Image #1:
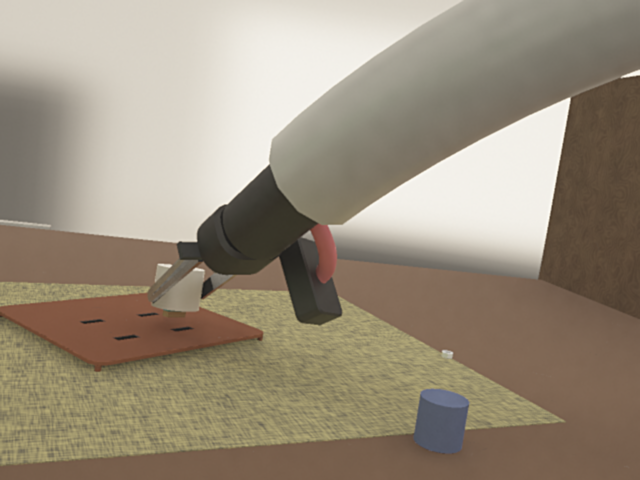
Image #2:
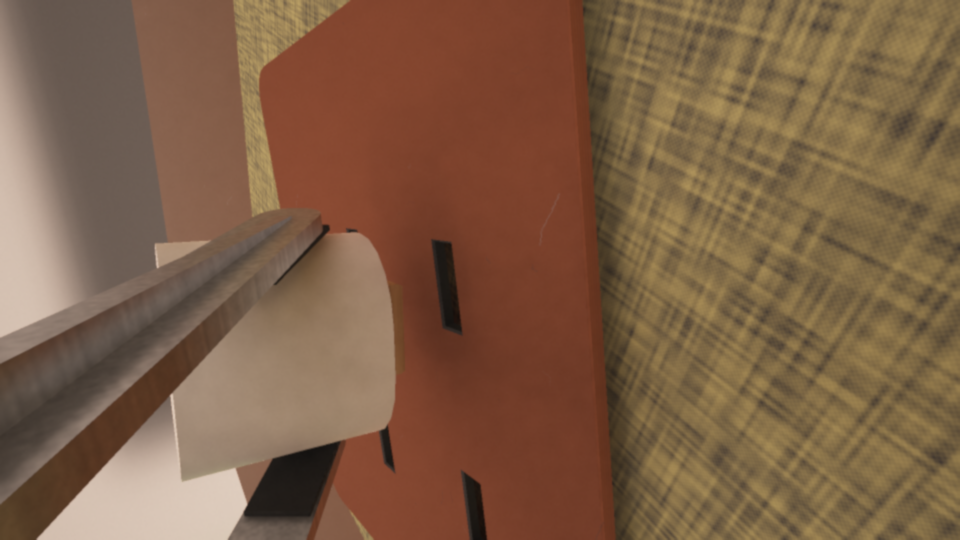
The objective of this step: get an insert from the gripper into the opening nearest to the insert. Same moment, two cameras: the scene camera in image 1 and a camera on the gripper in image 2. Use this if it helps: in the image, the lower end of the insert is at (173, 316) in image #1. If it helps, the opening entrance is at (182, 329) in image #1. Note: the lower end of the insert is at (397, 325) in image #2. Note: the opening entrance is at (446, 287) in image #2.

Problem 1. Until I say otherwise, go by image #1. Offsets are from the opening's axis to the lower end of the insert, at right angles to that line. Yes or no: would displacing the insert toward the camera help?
No
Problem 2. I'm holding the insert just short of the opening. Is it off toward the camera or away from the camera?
It's off toward the camera.
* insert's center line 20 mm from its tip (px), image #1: (177, 294)
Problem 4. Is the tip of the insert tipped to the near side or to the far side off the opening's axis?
near side
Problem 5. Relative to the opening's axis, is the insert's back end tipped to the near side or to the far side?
far side
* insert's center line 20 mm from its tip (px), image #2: (305, 339)
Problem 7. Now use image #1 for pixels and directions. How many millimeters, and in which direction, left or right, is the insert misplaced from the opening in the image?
8.6 mm, left
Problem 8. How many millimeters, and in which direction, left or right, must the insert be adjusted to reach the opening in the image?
8.6 mm, right
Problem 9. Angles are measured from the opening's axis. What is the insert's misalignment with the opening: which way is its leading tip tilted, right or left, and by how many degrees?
Left, 3 degrees
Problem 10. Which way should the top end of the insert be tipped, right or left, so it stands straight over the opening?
It should be tipped left.
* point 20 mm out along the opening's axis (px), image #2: (363, 309)
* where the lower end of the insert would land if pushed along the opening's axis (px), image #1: (172, 328)
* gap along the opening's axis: 0.0109 m
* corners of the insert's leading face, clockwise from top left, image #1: (162, 315), (179, 315), (184, 317), (167, 317)
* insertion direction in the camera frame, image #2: [0.80, -0.21, 0.56]
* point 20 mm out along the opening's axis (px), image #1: (184, 307)
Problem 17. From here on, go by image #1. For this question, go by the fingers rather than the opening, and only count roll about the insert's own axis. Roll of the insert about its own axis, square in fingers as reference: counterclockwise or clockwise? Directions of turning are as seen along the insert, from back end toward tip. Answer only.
counterclockwise
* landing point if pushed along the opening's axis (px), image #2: (439, 313)
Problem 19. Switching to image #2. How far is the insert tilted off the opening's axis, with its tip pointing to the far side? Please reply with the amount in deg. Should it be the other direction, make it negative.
-2
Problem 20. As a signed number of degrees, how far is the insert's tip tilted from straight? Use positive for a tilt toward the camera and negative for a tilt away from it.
+2°
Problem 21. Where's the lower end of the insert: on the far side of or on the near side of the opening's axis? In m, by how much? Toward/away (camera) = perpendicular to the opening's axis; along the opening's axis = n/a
0.0068 m to the far side
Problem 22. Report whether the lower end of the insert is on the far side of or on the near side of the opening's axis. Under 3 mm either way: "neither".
far side
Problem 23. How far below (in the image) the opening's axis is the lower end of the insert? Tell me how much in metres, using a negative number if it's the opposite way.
0.0053
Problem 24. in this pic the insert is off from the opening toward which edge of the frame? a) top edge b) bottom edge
b
